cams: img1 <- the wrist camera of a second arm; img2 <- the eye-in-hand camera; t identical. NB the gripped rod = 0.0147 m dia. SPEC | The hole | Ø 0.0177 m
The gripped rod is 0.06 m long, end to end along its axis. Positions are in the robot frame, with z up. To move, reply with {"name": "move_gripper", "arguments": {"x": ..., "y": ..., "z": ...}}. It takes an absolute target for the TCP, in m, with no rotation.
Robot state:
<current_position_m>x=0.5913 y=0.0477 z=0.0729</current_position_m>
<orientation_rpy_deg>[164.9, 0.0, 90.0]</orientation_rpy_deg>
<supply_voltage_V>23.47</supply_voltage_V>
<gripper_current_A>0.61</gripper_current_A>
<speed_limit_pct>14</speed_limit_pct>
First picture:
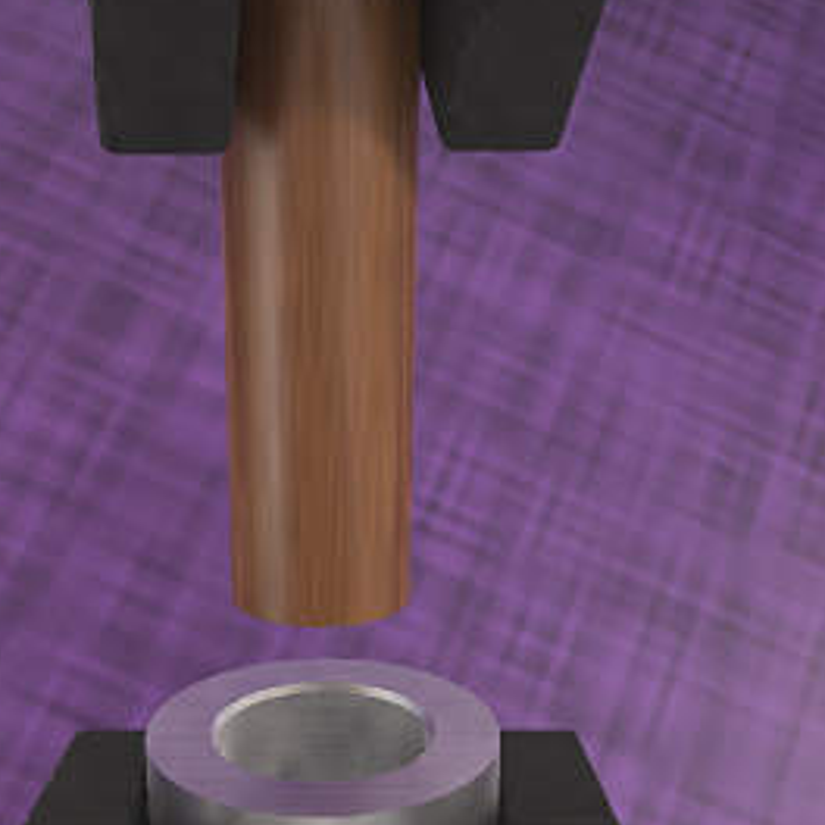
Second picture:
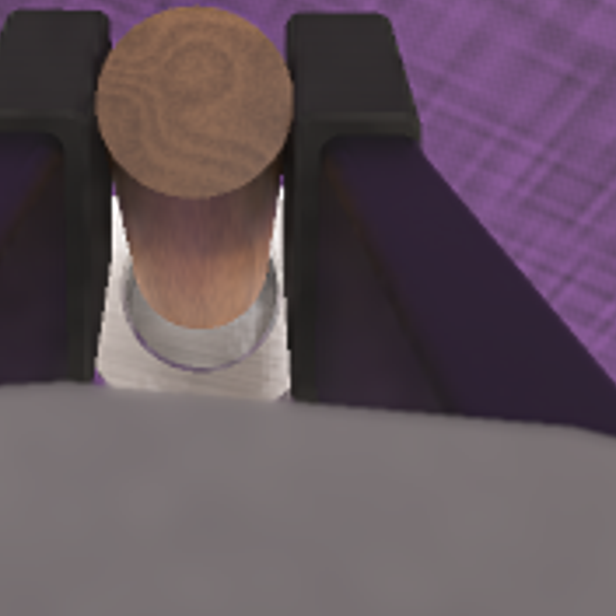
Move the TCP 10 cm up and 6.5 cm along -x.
{"name": "move_gripper", "arguments": {"x": 0.5263, "y": 0.0477, "z": 0.1729}}
